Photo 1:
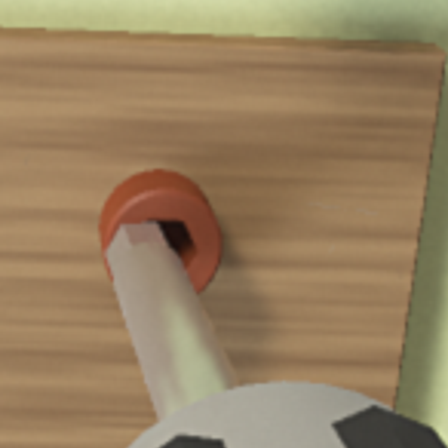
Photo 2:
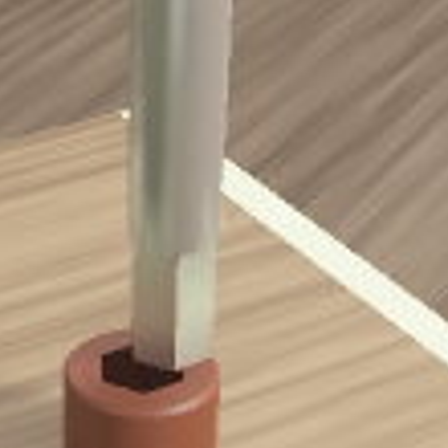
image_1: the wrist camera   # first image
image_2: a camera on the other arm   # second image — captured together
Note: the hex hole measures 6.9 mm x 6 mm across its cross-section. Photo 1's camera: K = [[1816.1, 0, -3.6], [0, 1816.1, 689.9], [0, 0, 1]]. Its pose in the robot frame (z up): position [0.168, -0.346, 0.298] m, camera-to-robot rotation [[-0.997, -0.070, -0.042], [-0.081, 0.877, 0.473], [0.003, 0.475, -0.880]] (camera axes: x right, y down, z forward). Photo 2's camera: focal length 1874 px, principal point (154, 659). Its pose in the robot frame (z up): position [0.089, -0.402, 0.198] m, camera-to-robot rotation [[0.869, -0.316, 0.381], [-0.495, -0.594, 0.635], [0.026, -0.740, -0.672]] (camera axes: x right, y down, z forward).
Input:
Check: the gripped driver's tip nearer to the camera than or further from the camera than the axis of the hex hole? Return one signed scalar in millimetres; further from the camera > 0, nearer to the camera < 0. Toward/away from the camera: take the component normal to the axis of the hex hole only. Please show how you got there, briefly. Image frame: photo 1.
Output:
Photo 1: tip at (138, 251), hex hole at (163, 250)
Photo 2: tip at (170, 349), hex hole at (141, 367)
Let g be the gap along the axis, d the offset away from photo 1's camera, and s the offset to the right in photo 1
s ≈ -2.3 mm
In photo 1 it looks -0.7 mm out along the axis: 0.27 g + 0.96 d + 0.02 s = -0.7
In photo 2 it looks 1.4 mm out along the axis: 0.84 g + 0.33 d - 0.44 s = 1.4
Solving: g = 0.8 mm, d = -0.9 mm
=> -0.9
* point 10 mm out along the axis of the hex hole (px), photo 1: (172, 278)
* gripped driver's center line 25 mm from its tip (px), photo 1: (167, 322)
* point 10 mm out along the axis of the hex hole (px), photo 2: (144, 246)
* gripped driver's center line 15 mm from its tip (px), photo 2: (175, 166)
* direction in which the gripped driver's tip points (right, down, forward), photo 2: [-0.02, 0.72, 0.70]
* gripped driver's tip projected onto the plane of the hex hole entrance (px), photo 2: (170, 358)
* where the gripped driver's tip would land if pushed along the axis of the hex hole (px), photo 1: (137, 249)
